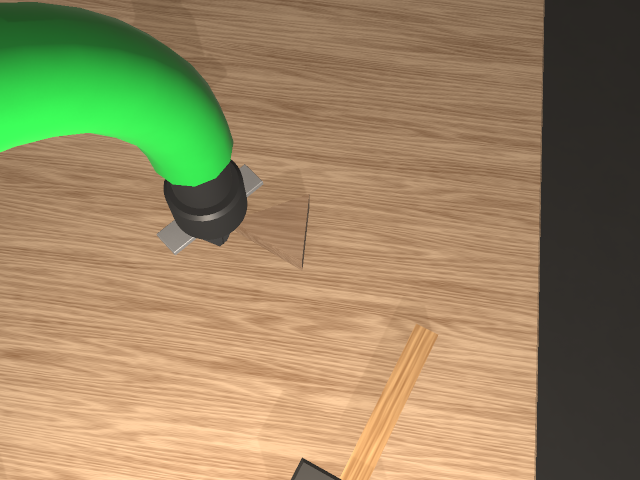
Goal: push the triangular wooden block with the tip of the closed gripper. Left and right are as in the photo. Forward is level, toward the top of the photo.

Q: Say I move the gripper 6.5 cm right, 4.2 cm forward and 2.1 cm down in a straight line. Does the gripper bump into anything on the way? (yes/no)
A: yes
